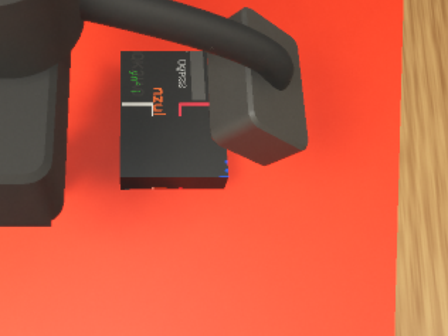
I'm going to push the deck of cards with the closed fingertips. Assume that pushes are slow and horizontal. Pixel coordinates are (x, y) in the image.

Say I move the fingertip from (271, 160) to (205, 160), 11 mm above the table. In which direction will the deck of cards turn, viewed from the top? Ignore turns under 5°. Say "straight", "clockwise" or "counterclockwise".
clockwise
